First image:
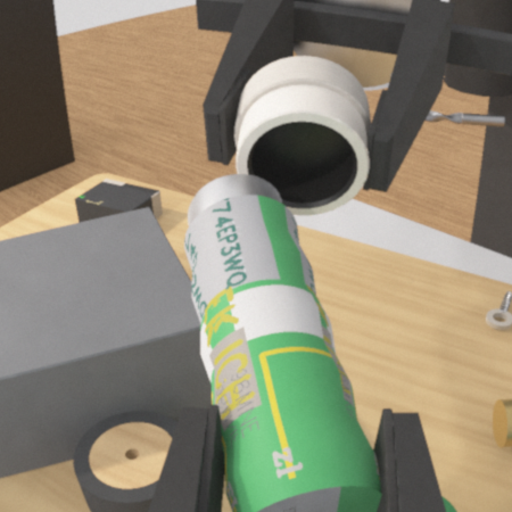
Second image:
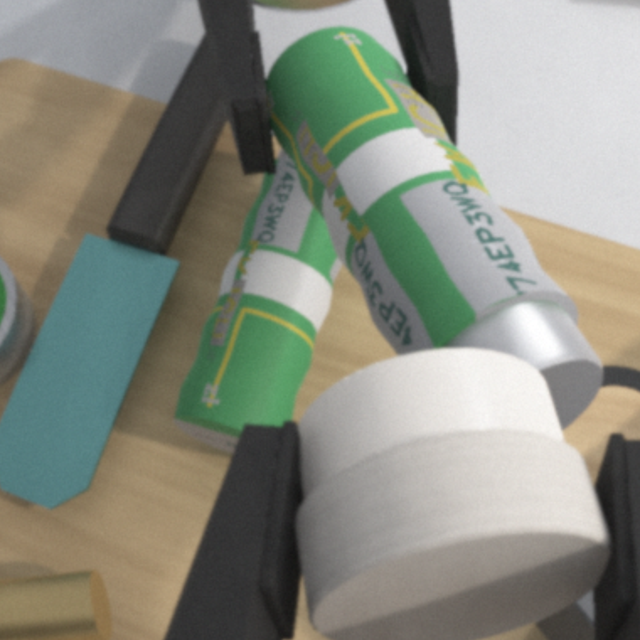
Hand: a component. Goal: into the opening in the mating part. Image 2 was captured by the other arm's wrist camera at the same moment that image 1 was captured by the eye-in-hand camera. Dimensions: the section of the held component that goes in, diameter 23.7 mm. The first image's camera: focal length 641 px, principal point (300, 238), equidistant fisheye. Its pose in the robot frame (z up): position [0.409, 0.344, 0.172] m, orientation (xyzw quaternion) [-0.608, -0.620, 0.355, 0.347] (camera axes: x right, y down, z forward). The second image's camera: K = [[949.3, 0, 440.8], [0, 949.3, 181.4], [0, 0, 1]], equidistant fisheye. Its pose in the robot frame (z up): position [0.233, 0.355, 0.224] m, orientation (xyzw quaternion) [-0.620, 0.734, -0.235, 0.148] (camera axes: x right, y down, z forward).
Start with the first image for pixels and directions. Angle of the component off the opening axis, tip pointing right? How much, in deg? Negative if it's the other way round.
-14

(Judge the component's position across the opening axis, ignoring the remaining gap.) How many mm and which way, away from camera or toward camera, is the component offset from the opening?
11.8 mm away from the camera.

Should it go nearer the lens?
Yes

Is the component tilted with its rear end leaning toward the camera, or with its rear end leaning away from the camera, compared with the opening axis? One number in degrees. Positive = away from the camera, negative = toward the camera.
-2

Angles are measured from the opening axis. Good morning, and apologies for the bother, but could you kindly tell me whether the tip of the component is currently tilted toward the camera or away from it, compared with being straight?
Away
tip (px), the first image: (234, 210)
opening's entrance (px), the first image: (302, 167)
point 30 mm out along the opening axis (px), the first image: (299, 256)
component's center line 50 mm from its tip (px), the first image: (275, 375)
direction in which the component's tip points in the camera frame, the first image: [-0.23, -0.68, 0.70]
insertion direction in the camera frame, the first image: [0.02, -0.70, 0.71]
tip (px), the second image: (534, 413)
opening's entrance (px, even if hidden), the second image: (423, 422)
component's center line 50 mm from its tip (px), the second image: (389, 184)
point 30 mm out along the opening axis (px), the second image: (384, 248)
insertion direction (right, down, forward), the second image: [0.20, 0.69, -0.70]
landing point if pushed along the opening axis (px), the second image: (542, 440)
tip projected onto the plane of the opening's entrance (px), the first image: (236, 198)
